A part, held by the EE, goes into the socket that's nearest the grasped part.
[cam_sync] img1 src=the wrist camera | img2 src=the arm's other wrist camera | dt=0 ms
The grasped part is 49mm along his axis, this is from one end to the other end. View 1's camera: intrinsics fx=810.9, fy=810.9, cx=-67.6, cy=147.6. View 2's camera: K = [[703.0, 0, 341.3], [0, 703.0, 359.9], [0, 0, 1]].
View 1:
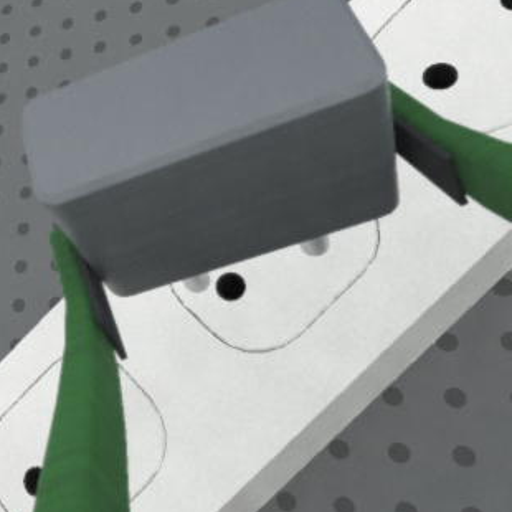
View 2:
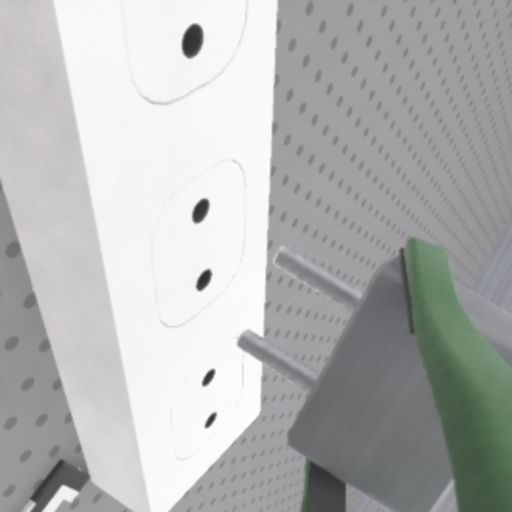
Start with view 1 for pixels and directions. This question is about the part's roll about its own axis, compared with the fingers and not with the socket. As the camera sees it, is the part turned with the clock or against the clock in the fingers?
with

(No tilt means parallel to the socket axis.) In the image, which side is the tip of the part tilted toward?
Left

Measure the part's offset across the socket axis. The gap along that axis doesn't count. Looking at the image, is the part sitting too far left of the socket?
No

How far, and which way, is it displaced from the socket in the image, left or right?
1.2 mm right

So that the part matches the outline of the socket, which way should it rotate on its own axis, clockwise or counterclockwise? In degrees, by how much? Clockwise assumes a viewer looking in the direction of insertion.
26 degrees counterclockwise

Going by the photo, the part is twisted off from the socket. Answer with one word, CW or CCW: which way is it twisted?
CW

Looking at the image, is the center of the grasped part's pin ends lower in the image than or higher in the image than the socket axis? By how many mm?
8.9 mm lower

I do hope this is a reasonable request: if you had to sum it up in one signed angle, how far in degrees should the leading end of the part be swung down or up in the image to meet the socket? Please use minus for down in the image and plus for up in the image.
+8°

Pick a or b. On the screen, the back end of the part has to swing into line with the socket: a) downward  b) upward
a
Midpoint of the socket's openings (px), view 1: [266, 250]
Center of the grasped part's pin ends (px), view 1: [255, 264]
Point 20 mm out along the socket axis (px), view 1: [239, 216]
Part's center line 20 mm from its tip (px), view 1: [230, 206]
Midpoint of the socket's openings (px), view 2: [202, 247]
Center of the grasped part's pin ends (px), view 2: [259, 296]
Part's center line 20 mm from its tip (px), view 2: [347, 351]
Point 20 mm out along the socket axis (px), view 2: [279, 289]
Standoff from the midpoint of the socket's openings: 20.6 mm
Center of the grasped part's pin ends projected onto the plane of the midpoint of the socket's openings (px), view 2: [176, 250]
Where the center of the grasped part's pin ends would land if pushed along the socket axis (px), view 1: [282, 295]
